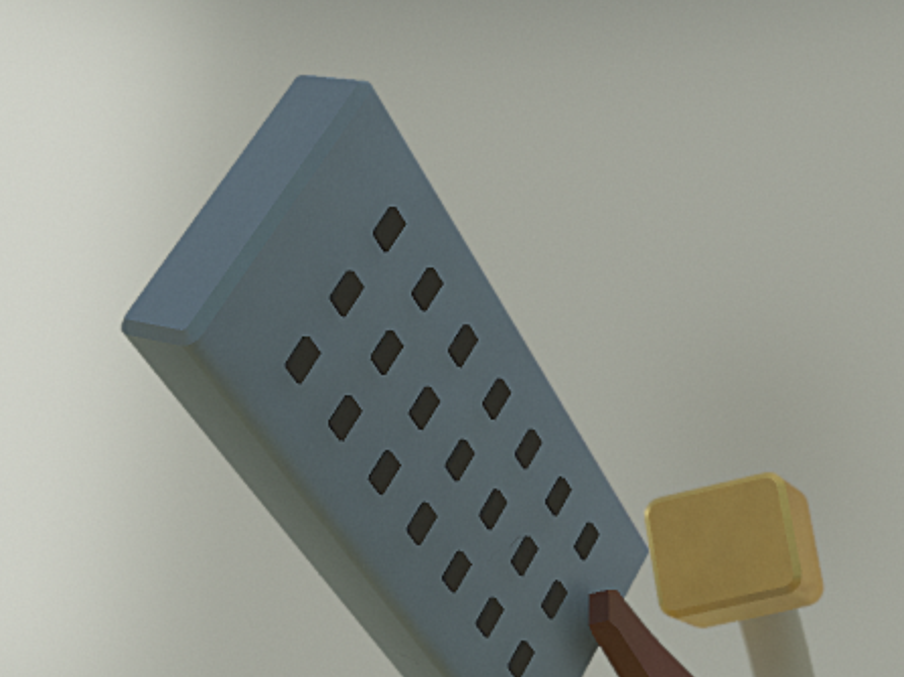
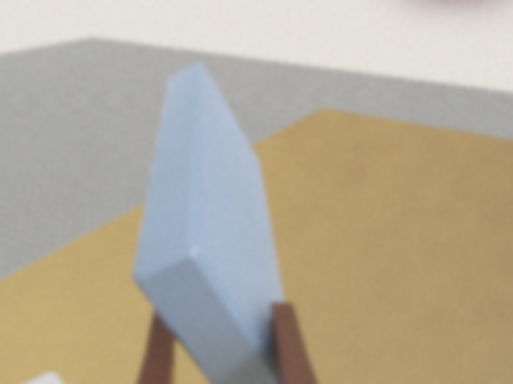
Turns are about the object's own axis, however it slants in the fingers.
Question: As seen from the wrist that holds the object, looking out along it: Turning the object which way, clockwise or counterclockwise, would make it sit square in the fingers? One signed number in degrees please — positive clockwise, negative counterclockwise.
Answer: 29
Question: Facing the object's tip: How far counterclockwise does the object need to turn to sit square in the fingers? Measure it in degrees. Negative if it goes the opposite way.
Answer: 29
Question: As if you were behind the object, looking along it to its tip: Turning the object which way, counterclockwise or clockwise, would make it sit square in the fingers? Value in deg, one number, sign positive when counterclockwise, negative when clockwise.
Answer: -29
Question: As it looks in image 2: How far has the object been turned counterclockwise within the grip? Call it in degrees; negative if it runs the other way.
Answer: 29
